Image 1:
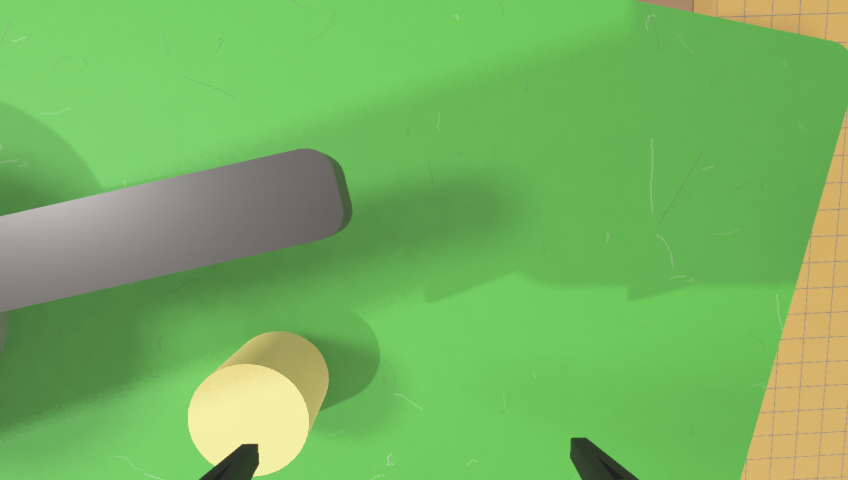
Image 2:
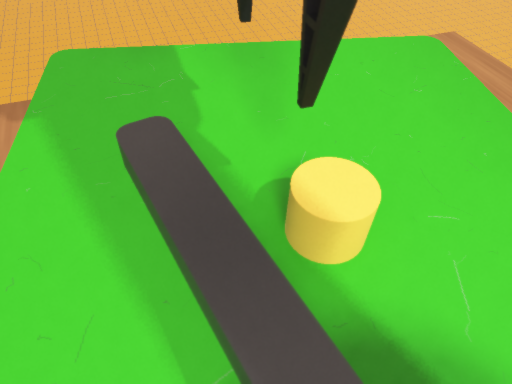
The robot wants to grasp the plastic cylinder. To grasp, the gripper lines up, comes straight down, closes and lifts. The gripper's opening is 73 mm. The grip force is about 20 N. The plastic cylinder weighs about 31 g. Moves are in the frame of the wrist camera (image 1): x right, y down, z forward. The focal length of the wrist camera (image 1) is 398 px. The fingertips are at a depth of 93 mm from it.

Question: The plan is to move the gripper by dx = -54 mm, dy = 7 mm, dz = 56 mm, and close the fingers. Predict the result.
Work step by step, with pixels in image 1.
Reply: Open fingertips: (175, 391) and (372, 388)
Their height above the table: 8 mm
Way in: clear.
The fingers overlap it by 22 mm from their tips.
Width at the pads: 37 mm
Once gripped, the pads press on it head-on.
Weight: about 31 g
Center of mass: (265, 397), 1 mm horizontally from the middle of where it's gripped
The pads can hold that.
Answer: It's held firmly, and lifts cleanly.

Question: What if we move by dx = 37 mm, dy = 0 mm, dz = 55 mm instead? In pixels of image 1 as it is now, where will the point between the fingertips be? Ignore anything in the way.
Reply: (519, 372)

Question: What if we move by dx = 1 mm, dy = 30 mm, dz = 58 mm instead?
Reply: (421, 447)

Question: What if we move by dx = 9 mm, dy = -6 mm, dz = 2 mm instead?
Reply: (452, 420)

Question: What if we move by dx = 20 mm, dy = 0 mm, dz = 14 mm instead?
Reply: (492, 423)
